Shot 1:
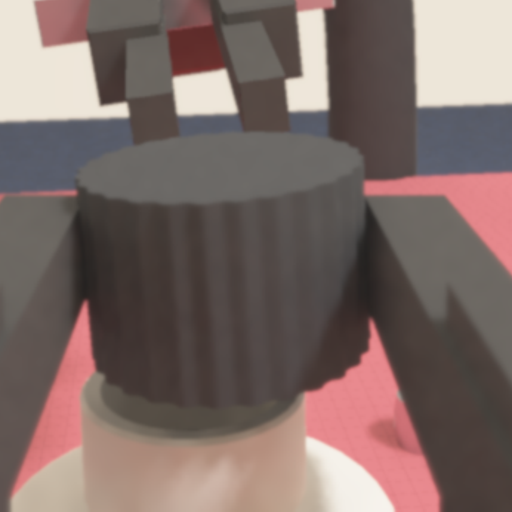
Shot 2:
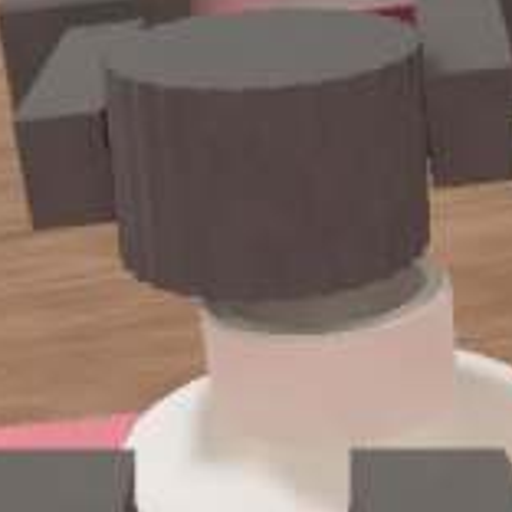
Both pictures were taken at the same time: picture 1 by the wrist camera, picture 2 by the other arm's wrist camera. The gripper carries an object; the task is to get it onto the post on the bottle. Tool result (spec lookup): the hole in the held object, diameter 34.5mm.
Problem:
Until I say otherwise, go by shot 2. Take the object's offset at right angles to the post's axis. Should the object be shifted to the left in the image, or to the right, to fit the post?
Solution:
It should be shifted to the right.
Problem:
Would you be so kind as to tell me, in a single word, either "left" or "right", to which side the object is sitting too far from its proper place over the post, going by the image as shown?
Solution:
left
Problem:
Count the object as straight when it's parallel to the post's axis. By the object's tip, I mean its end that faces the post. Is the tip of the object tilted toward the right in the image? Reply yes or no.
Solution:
no
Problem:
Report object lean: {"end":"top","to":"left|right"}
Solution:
{"end":"top","to":"right"}
